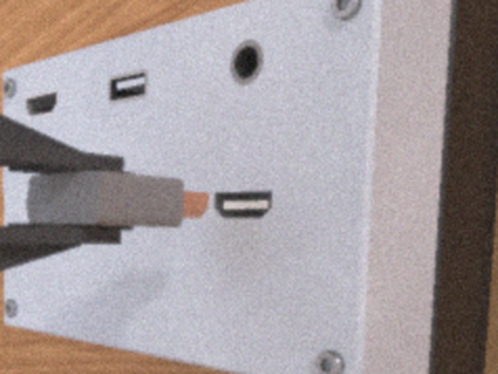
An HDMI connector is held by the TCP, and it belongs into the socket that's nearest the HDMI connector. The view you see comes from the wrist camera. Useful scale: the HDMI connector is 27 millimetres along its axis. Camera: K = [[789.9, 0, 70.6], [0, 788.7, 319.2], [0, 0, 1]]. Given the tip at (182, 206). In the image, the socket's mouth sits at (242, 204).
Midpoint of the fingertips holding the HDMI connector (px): (114, 202)
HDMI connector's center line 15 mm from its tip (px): (119, 202)
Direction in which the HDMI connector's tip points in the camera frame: [0.81, -0.04, 0.58]
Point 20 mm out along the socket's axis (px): (165, 203)
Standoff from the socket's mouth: 13.9 mm
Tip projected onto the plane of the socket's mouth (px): (233, 207)
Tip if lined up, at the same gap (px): (190, 203)

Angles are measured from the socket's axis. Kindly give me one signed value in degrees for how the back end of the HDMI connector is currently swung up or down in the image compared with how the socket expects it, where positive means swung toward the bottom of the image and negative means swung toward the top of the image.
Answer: -2°

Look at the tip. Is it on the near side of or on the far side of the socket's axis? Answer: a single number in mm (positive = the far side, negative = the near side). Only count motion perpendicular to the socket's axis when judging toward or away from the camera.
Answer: 2.1
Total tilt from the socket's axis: 2 degrees
